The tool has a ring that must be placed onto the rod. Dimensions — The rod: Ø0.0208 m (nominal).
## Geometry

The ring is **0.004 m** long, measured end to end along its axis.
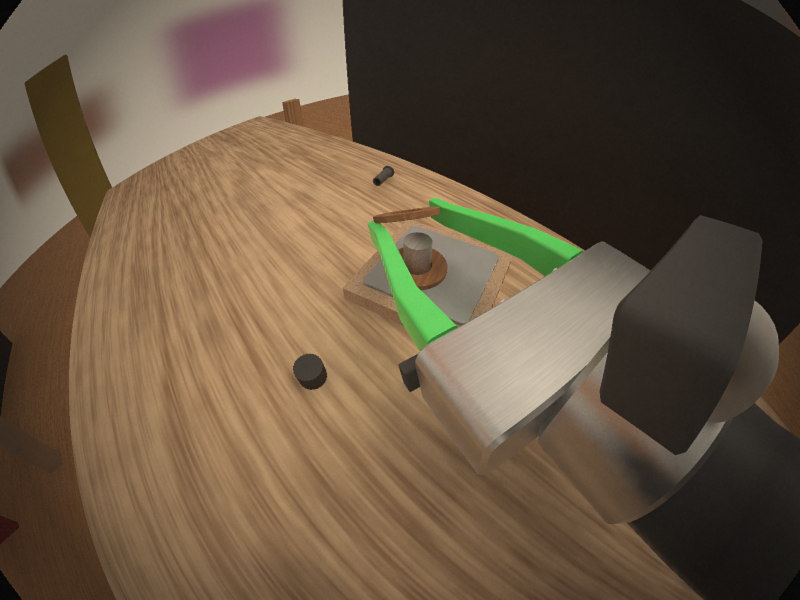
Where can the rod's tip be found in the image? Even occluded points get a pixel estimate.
(417, 240)
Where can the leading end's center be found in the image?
(406, 217)
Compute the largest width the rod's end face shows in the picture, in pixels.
29 px
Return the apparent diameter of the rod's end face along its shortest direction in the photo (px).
18 px
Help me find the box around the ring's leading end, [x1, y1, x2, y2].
[373, 212, 440, 223]
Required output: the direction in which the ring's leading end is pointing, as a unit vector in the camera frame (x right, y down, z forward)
[0.15, 0.93, 0.34]
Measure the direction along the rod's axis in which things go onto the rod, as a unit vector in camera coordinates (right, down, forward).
[0.01, 0.66, 0.75]
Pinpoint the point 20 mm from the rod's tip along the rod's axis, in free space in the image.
(418, 217)
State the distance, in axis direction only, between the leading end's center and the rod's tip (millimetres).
15.0 mm
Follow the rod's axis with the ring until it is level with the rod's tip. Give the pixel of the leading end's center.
(406, 234)
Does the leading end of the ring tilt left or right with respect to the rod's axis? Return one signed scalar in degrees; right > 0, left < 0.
9
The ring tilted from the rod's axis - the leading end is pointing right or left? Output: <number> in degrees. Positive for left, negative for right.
-9
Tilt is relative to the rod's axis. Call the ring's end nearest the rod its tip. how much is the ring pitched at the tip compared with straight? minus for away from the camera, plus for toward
+28°
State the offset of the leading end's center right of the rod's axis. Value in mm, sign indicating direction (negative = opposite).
-8.1
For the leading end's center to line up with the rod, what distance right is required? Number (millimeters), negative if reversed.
8.1
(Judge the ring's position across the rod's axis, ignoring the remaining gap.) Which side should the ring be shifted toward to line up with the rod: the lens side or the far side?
the lens side
